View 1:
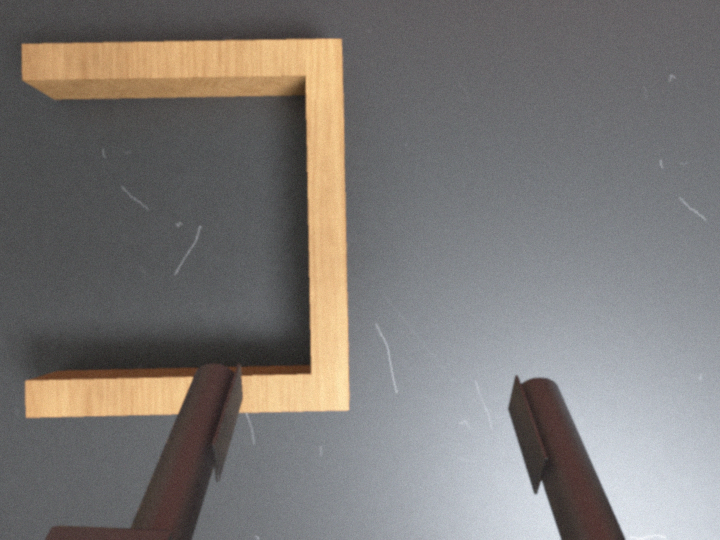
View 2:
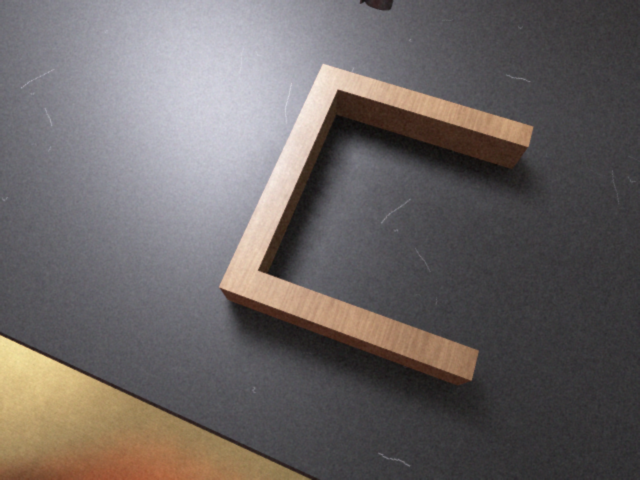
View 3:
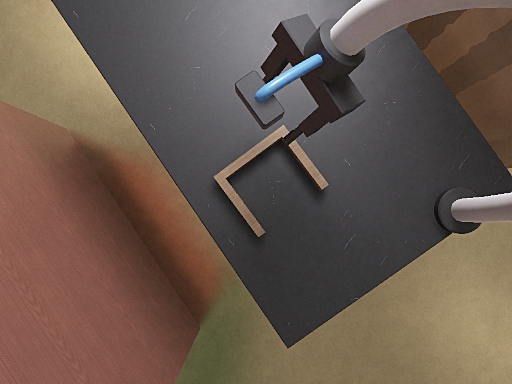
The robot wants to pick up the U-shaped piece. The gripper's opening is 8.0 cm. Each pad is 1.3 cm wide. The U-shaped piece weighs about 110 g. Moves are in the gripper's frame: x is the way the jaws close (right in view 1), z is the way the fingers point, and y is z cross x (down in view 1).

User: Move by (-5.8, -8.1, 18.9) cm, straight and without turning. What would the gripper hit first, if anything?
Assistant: The U-shaped piece
